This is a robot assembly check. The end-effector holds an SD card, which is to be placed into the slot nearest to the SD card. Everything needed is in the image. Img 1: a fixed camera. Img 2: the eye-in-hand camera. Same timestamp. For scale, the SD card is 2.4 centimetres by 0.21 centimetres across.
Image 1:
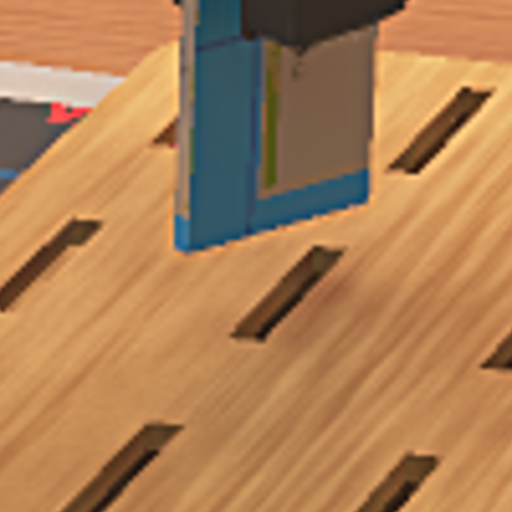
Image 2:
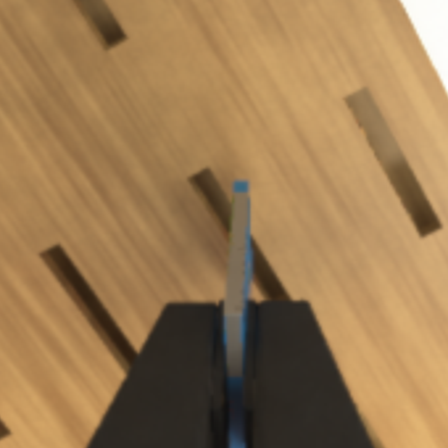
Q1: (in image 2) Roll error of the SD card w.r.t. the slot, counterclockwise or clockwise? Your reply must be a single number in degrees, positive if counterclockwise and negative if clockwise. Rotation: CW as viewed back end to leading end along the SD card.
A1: -28
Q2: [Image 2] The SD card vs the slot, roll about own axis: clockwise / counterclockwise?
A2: clockwise
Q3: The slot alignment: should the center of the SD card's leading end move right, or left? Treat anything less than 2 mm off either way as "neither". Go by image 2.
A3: neither
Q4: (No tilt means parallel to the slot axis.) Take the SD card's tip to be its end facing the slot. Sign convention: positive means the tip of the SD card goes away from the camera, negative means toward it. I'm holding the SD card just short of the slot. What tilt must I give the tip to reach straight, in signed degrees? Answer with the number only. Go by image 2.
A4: 3
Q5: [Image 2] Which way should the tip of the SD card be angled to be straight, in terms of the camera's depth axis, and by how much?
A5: Away from the camera, 3°
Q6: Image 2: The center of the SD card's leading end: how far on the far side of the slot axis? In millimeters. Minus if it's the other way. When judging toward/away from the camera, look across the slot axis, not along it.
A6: -1.6
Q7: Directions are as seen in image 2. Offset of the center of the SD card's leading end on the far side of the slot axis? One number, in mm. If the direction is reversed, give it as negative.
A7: -1.6
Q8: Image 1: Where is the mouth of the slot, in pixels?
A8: [288, 293]
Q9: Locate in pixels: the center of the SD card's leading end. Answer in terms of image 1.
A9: [272, 226]
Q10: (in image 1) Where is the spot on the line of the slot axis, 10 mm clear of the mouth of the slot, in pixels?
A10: [288, 195]
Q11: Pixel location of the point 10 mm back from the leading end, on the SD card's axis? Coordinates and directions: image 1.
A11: [276, 126]
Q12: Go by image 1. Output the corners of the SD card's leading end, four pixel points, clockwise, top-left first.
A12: [173, 250], [354, 197], [369, 203], [187, 255]
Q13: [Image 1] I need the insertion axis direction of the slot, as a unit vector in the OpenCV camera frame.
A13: [0.04, 0.83, 0.55]
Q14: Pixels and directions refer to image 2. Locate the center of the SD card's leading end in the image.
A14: [243, 254]
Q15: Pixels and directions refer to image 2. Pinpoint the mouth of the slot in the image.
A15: [240, 240]
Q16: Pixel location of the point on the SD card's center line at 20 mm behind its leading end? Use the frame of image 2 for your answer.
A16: [239, 339]
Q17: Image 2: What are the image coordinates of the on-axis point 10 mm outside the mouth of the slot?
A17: [239, 274]
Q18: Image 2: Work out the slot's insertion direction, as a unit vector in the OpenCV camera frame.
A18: [-0.02, -0.37, 0.93]
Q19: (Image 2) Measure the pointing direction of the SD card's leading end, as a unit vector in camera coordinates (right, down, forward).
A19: [-0.01, -0.42, 0.91]
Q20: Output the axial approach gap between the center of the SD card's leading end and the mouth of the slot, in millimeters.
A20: 7.1
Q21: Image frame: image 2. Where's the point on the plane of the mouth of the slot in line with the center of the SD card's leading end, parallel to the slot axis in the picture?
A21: [244, 231]
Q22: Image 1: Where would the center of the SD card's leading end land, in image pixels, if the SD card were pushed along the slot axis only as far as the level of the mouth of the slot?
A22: [272, 295]
